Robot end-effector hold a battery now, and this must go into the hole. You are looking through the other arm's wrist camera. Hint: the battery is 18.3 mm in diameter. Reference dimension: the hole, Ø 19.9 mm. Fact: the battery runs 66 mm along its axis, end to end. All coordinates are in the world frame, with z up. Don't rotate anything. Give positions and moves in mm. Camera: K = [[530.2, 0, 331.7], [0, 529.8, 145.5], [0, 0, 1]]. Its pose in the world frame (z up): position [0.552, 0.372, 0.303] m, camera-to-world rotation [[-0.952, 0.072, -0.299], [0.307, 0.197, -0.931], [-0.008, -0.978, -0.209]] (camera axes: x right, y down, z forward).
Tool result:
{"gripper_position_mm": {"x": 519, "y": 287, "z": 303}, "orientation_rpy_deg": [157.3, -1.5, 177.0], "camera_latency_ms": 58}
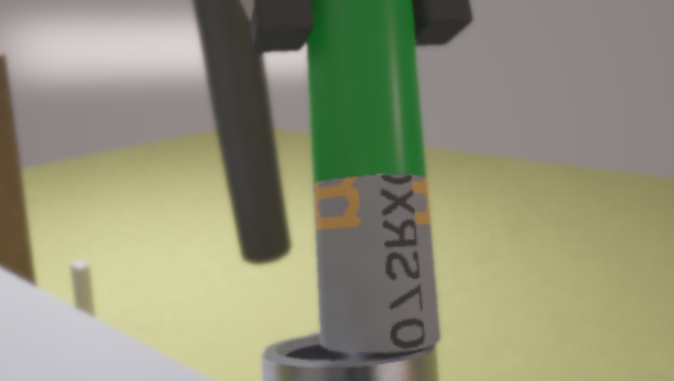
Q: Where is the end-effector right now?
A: {"x": 519, "y": 287, "z": 303}

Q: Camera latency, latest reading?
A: 58 ms
